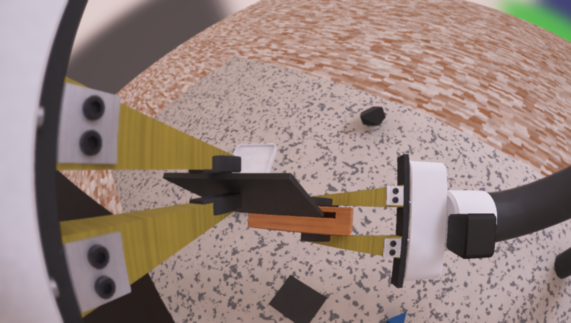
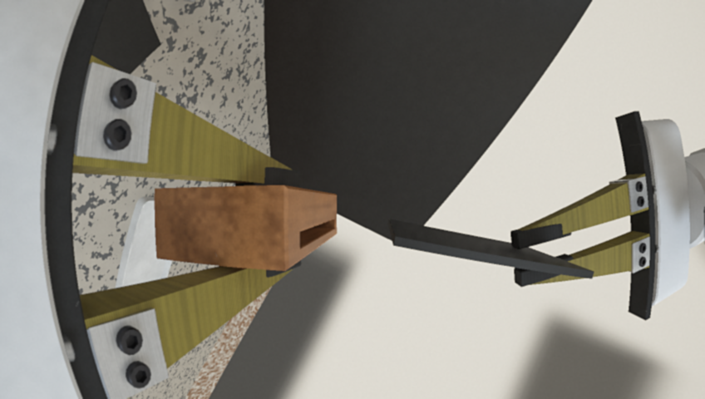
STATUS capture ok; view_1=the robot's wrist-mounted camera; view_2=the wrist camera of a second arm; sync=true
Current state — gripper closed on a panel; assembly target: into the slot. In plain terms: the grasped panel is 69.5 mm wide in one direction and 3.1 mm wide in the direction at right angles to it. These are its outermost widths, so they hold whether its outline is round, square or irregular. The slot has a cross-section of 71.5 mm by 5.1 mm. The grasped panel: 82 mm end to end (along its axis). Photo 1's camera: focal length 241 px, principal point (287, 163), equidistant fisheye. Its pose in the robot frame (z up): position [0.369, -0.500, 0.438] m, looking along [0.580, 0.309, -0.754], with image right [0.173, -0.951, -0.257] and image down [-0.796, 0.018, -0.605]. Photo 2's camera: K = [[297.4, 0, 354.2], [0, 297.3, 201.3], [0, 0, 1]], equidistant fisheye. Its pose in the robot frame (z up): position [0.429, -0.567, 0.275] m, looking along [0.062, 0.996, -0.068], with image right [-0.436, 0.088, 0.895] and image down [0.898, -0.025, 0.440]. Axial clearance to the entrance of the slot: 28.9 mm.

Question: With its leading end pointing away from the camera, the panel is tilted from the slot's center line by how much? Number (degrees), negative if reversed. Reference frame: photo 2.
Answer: -1

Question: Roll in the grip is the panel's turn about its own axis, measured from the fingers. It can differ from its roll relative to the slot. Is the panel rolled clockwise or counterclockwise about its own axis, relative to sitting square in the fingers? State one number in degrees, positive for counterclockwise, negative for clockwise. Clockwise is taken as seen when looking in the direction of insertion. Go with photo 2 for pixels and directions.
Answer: 0

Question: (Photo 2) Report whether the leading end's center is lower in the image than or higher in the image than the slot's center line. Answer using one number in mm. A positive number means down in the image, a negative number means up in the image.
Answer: -1

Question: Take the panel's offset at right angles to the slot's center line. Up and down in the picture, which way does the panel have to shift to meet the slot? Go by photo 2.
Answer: Down

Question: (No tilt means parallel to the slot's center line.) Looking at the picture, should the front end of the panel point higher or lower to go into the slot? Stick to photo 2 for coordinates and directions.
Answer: lower

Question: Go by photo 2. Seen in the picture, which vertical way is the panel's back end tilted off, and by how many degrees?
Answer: Down, 11°

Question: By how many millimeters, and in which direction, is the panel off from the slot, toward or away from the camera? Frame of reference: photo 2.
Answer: 4 mm away from the camera

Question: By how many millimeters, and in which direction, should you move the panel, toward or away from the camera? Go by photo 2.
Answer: 4 mm toward the camera
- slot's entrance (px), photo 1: (293, 213)
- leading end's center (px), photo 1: (276, 213)
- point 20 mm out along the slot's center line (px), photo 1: (285, 213)
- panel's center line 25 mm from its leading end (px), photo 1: (263, 205)
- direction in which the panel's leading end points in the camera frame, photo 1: [0.29, 0.38, 0.88]
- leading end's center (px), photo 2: (390, 228)
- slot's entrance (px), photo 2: (322, 229)
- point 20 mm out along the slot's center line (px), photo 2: (369, 230)
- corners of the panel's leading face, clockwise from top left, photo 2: (388, 218), (394, 236), (392, 245), (387, 224)
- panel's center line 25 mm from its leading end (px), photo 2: (445, 239)
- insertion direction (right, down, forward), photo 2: [-1.00, 0.00, 0.09]
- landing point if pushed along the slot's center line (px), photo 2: (324, 228)
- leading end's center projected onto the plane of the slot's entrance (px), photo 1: (288, 213)

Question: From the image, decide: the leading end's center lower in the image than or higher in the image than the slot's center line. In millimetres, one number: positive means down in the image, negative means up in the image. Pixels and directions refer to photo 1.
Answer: 0

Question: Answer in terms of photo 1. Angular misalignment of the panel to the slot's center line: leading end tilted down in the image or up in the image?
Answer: down

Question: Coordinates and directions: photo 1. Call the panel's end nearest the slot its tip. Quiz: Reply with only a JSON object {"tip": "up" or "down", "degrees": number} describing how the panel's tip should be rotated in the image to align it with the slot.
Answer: {"tip": "up", "degrees": 11}
